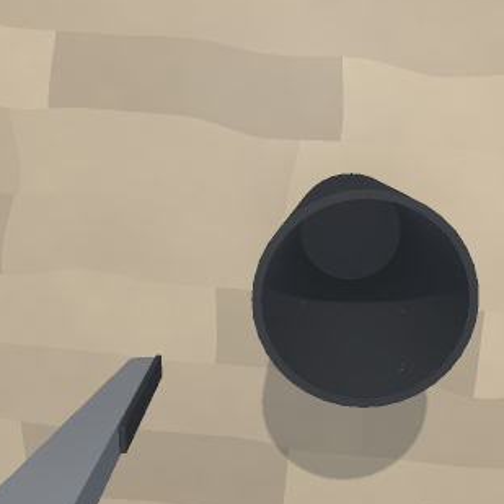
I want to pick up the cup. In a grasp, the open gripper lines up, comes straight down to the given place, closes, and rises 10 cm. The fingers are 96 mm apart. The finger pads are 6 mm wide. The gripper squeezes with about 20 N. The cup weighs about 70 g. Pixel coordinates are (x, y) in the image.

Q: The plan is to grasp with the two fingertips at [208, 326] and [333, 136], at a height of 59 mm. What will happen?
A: A finger catches its edge, and pushes it aside.
